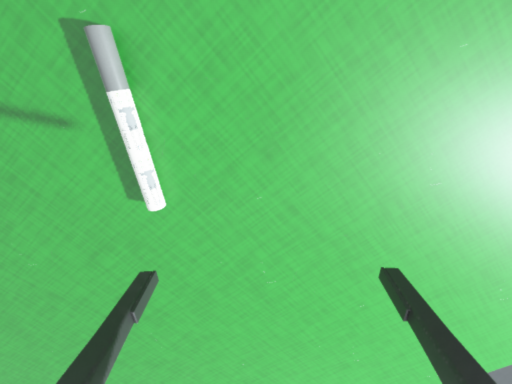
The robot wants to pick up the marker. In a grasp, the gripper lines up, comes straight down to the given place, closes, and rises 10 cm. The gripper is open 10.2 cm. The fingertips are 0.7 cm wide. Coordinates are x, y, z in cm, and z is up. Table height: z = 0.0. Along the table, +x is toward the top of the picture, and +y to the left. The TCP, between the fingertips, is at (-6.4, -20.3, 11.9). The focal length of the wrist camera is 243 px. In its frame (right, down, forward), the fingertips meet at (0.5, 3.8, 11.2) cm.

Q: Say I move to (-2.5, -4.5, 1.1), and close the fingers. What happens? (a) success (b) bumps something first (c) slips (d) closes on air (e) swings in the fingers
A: b

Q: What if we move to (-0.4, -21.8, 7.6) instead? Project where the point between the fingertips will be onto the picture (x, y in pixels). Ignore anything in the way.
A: (296, 124)

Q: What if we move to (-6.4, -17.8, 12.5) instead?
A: (210, 282)

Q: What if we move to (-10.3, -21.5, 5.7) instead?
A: (280, 252)

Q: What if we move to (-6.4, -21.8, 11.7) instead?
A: (299, 270)
